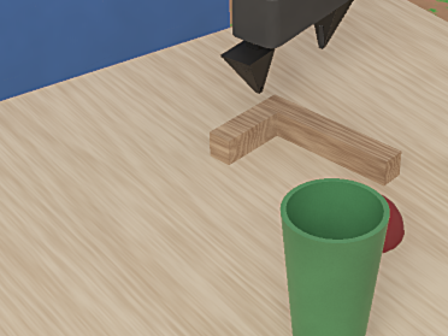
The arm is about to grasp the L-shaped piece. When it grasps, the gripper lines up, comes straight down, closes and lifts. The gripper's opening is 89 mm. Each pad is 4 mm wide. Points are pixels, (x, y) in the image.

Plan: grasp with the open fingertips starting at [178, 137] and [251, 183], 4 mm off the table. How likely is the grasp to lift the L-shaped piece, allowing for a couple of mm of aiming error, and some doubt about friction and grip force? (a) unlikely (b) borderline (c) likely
b
